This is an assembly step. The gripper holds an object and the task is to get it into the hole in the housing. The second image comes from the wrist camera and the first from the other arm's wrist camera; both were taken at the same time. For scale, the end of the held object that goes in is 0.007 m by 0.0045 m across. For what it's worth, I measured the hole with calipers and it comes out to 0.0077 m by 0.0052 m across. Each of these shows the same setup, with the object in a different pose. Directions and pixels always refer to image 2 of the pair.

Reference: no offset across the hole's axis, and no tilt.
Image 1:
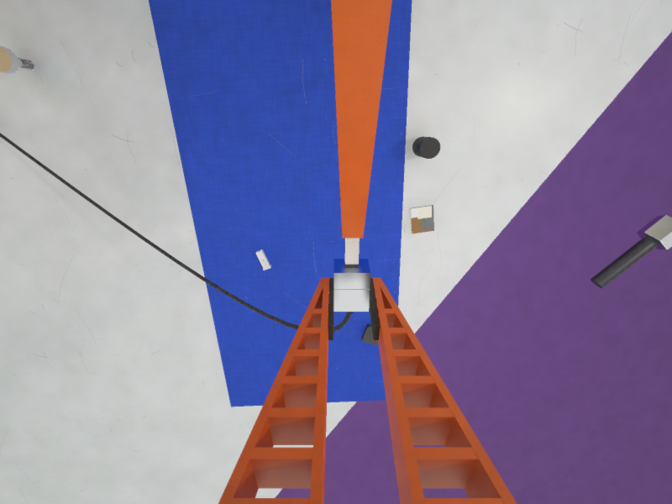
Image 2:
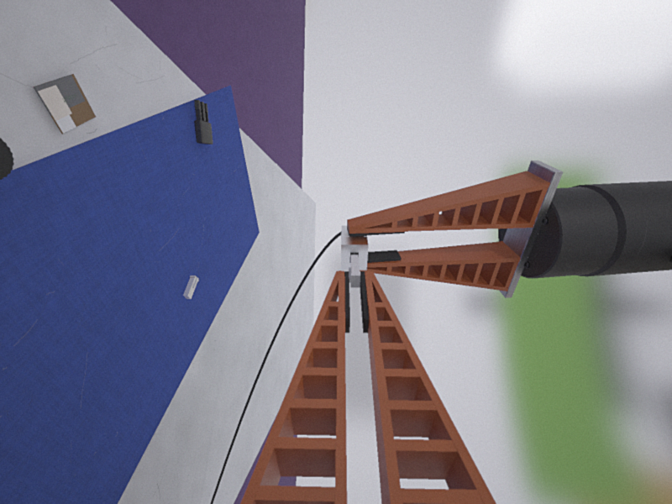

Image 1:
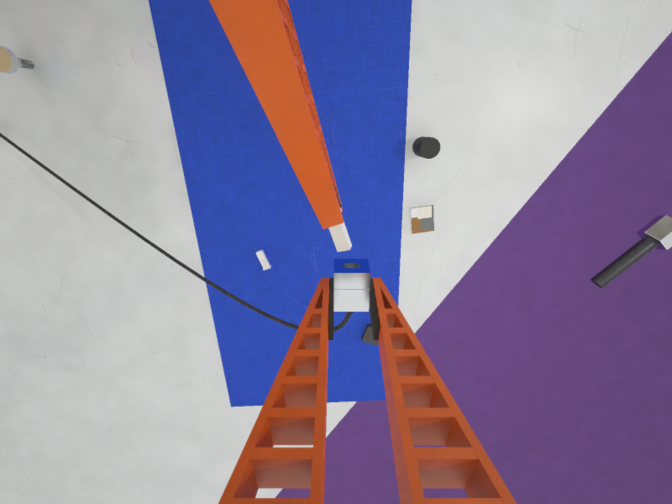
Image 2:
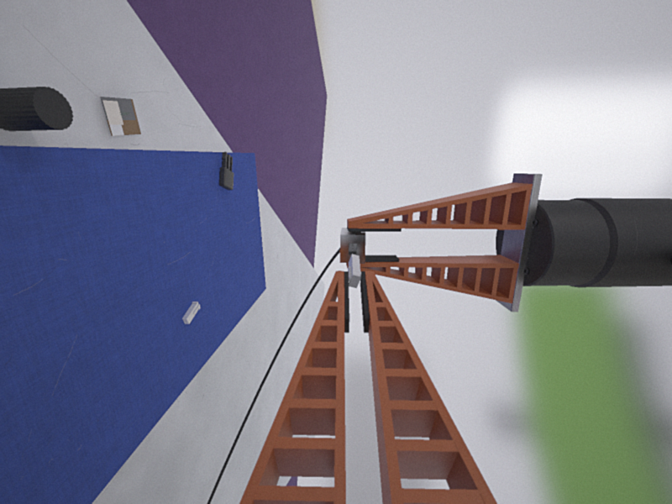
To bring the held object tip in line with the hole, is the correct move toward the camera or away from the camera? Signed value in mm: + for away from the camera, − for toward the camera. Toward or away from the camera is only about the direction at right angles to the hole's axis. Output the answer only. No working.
-3.7
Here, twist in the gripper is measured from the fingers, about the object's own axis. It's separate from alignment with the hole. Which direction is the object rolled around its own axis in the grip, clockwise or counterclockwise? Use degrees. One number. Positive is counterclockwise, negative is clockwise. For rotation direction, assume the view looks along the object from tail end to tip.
-16.7
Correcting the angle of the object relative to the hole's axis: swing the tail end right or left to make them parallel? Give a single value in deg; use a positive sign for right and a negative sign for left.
-2.3
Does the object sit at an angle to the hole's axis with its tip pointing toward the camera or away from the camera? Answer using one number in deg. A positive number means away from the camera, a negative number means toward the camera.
-18.3
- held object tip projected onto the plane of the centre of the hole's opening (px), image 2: [353, 254]
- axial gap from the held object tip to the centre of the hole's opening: 9.9 mm

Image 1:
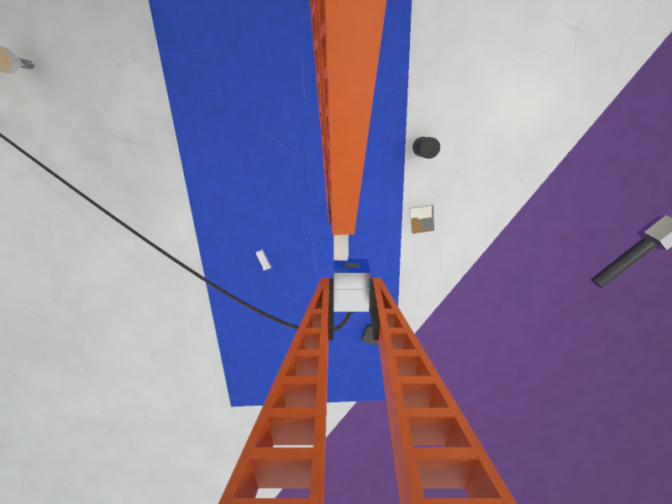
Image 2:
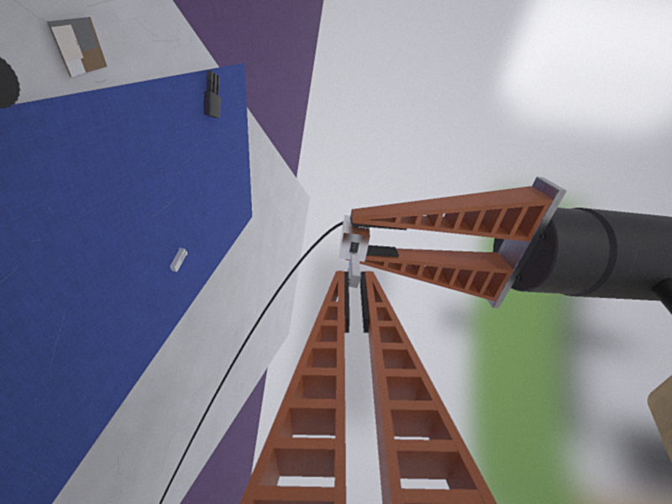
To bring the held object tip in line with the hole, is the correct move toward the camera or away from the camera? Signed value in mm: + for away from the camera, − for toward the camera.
-5.7
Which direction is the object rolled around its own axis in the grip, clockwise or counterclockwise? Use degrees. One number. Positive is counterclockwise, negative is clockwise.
-13.8
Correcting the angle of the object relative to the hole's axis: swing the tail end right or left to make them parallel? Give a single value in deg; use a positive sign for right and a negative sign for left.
-1.8
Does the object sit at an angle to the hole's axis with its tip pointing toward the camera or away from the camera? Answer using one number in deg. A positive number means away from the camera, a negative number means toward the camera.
-0.3
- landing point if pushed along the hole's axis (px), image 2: [353, 255]
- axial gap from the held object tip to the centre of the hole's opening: 4.4 mm
